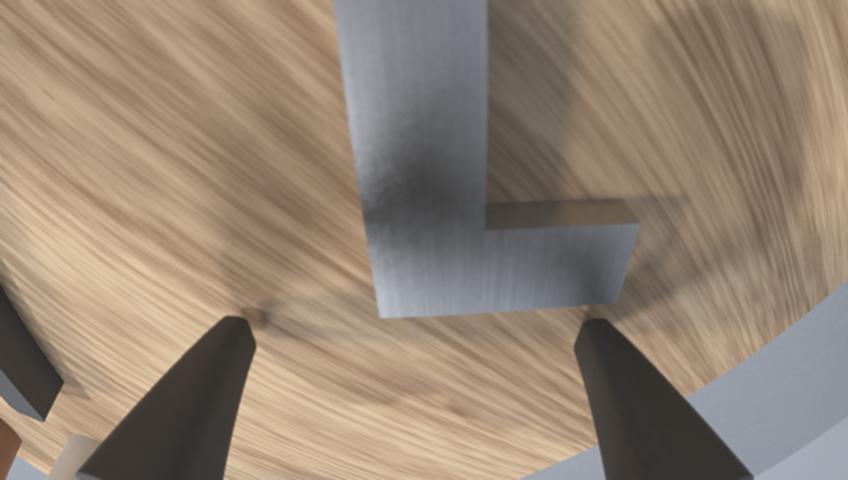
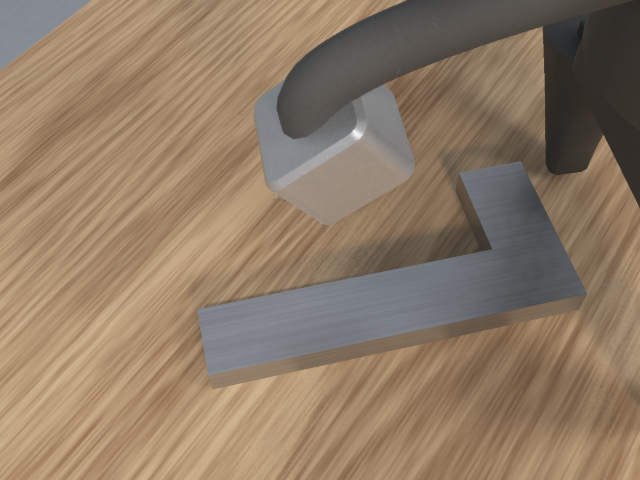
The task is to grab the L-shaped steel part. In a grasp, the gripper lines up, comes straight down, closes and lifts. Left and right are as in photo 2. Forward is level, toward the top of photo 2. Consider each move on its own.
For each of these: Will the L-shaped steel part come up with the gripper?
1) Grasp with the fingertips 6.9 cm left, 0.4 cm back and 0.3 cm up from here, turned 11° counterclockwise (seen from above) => Yes.
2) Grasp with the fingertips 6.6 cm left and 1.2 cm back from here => Yes.
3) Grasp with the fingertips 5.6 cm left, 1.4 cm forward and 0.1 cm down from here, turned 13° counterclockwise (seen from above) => Yes.
